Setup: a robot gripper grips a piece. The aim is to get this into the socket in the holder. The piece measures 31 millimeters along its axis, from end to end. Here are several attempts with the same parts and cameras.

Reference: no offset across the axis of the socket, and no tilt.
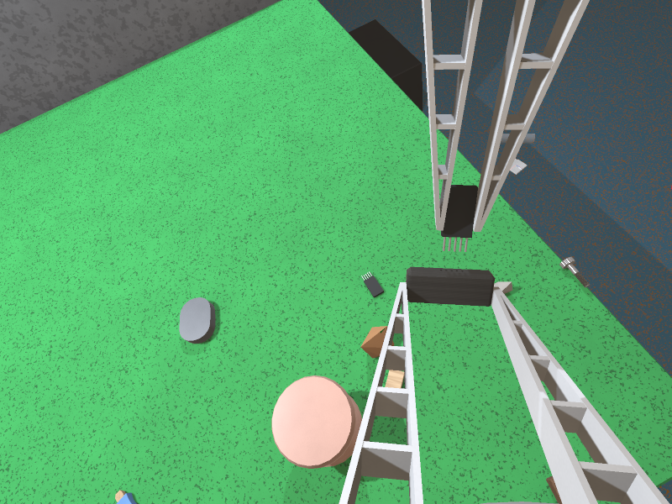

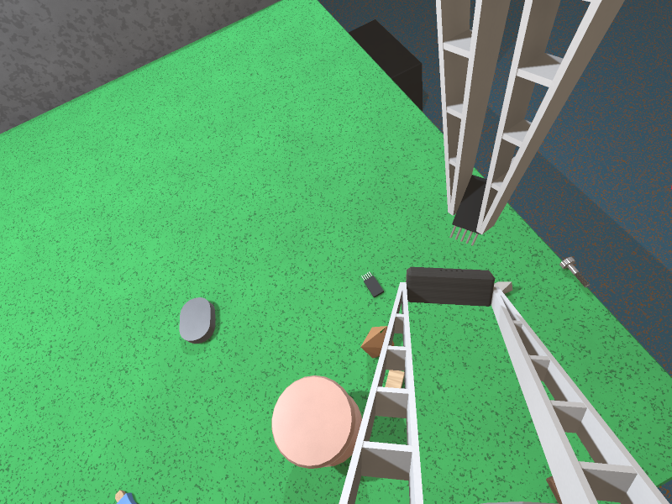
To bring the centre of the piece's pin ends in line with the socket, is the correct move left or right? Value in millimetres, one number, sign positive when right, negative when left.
-3
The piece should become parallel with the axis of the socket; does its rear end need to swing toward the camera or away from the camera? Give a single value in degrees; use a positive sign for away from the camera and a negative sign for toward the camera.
+15
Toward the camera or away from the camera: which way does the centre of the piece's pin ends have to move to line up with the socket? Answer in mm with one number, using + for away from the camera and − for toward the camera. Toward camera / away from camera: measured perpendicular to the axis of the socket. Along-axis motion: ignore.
+4
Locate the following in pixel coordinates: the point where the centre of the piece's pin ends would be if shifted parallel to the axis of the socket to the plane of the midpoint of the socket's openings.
(457, 274)
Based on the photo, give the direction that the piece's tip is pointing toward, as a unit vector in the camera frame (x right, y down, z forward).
[-0.15, 0.77, 0.62]

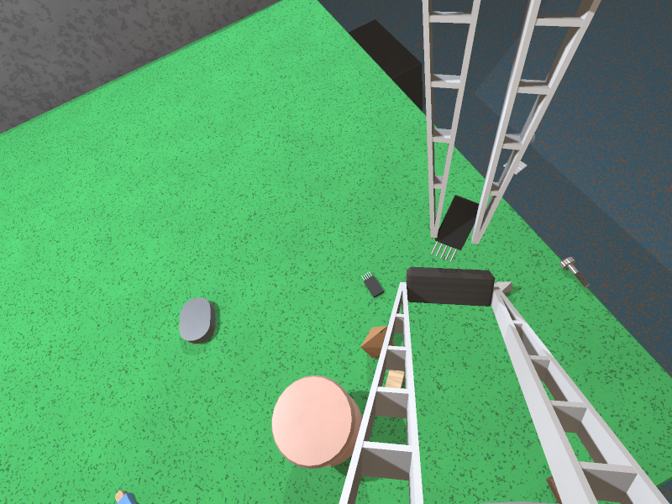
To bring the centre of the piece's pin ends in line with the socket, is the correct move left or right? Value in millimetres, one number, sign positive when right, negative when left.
+6
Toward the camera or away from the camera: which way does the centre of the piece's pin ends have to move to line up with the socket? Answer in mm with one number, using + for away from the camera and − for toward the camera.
-7
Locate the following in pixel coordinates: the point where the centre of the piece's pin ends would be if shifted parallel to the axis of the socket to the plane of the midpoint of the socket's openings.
(440, 264)
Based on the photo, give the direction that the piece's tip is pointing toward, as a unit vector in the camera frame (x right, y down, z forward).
[-0.33, 0.88, 0.34]

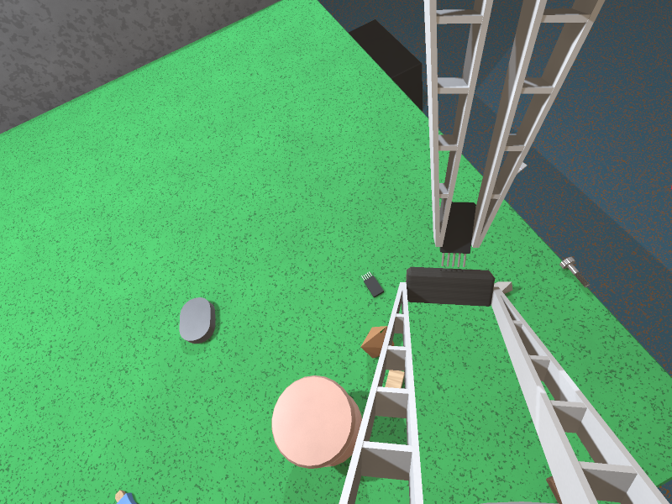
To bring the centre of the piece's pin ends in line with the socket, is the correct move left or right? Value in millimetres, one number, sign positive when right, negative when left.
0
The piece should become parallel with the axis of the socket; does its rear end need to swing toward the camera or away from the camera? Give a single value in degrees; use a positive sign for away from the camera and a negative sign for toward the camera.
0
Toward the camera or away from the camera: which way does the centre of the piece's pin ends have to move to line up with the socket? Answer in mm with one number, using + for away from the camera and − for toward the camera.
0
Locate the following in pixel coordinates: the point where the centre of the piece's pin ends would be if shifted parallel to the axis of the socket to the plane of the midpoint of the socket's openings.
(452, 270)
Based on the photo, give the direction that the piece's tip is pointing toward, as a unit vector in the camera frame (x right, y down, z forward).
[0.00, 0.94, 0.34]

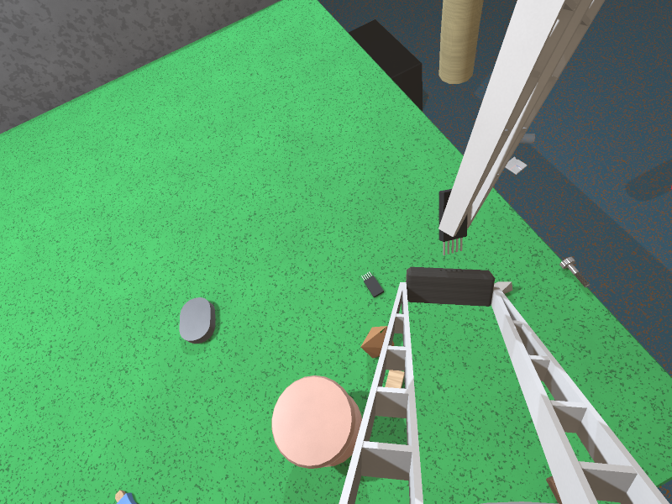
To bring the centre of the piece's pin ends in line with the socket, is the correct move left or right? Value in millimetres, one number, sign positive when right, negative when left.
+1
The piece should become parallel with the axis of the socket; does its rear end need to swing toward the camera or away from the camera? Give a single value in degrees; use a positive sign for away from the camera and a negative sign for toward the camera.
+2
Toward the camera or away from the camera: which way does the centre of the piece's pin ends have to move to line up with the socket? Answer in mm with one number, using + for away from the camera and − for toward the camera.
-4
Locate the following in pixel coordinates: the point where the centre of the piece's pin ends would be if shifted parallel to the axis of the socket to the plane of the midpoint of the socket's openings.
(451, 267)
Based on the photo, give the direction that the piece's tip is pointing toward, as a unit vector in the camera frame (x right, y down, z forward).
[0.08, 0.94, 0.34]

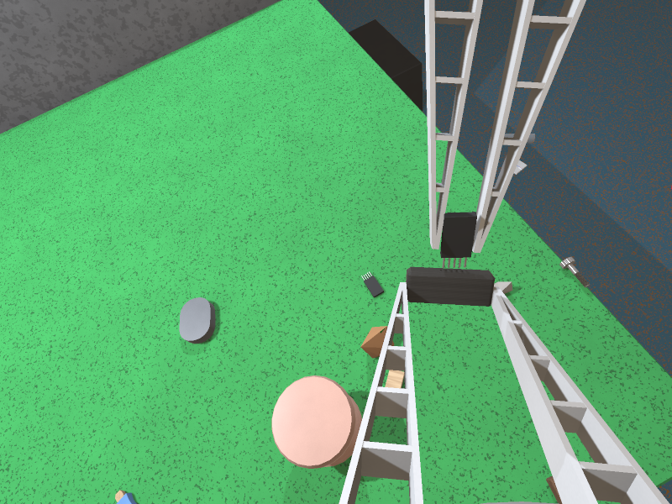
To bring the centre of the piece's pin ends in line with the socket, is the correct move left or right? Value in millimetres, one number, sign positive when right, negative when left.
-1
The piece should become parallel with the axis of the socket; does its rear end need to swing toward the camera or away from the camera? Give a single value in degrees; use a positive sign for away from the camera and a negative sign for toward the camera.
+21
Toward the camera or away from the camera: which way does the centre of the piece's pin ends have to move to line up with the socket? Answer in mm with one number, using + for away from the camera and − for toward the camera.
-1
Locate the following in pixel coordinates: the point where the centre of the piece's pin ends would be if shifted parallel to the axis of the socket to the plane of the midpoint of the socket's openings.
(453, 269)
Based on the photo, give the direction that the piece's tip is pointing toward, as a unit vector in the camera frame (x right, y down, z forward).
[0.10, 0.76, 0.64]

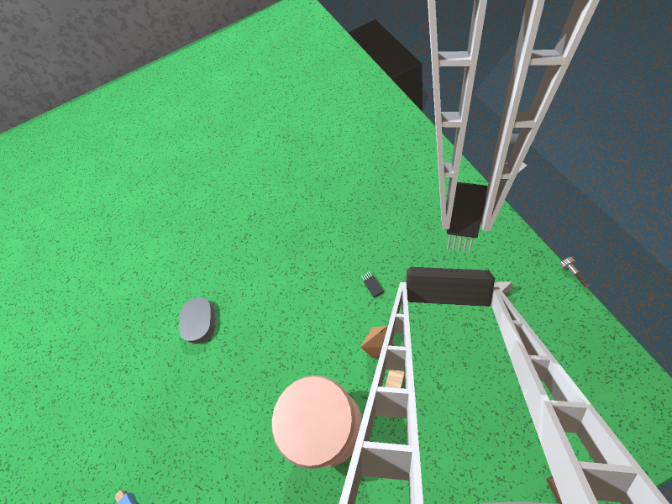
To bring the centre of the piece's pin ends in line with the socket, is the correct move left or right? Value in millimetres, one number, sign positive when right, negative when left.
-2
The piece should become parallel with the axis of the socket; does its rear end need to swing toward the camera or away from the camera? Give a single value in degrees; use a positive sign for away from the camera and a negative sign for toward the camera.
-3
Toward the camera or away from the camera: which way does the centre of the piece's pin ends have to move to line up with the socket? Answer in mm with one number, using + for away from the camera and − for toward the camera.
+1
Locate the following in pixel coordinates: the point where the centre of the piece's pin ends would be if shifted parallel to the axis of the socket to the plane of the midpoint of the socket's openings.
(456, 271)
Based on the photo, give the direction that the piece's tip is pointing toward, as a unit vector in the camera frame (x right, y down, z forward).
[-0.10, 0.94, 0.32]

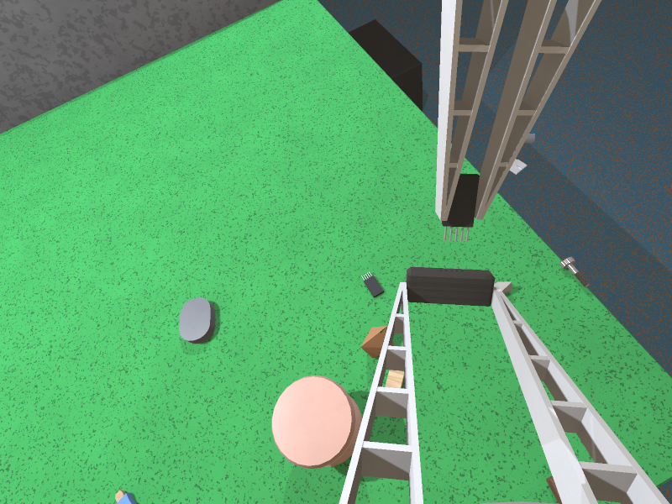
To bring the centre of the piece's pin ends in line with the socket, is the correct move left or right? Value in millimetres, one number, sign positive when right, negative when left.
0
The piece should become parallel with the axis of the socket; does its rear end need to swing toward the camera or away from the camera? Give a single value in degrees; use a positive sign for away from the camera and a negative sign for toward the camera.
0
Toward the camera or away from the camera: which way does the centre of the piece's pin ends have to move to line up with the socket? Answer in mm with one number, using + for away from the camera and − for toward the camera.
0
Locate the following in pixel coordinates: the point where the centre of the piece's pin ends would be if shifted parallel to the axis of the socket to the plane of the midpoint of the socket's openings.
(452, 270)
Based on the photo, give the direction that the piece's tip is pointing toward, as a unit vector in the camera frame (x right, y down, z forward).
[0.00, 0.94, 0.34]
